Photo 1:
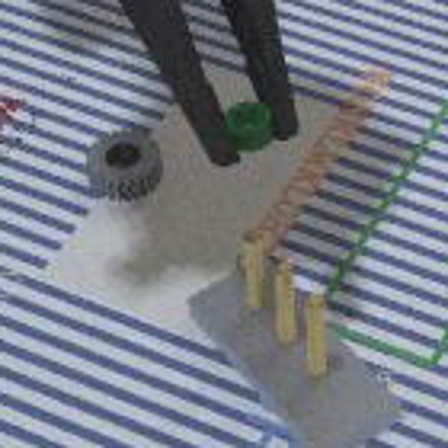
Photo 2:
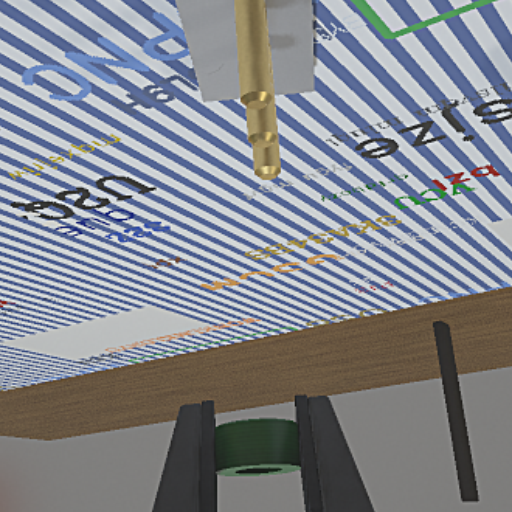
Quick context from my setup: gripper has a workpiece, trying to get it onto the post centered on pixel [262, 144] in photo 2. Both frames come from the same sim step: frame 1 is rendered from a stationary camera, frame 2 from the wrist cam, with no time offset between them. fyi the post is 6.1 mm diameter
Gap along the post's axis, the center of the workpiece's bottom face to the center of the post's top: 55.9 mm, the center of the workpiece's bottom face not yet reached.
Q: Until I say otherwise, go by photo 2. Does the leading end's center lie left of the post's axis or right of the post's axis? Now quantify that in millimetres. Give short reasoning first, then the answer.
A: Leading end at (255, 425), post at (262, 144)
Gap along the axis ≈ 55.9 mm
Pushed straight on, it lands at (238, 131)
Its miss has a component of 23.7 px left
Scale that way ≈ 4.94 px/mm
Offset = 23.7 / 4.94 = 4.8 mm
Answer: 4.8 mm left
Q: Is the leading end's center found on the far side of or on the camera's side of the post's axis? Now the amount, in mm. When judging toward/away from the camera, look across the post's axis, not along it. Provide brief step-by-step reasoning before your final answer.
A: Photo 2: leading end at (255, 425), post at (262, 144)
Photo 1: leading end at (249, 135), post at (282, 266)
Let g be the gap along the axis, d the offset away from photo 2's camera, and s the offset to the right in photo 2
s ≈ -4.8 mm
In photo 2 it looks 47.2 mm out along the axis: 0.89 g + 0.45 d + 0.01 s = 47.2
In photo 1 it looks 37.9 mm out along the axis: 0.64 g - 0.67 d + 0.38 s = 37.9
Solving: g = 56.0 mm, d = -5.8 mm
Answer: 5.8 mm to the camera's side
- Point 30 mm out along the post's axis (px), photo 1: (278, 201)
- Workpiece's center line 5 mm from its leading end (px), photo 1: (248, 123)
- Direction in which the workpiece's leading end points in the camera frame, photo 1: [0.00, 0.74, 0.67]
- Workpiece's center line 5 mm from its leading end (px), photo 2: (257, 457)
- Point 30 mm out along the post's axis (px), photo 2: (273, 285)
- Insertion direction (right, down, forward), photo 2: [-0.06, -0.89, 0.45]
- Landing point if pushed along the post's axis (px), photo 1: (259, 260)
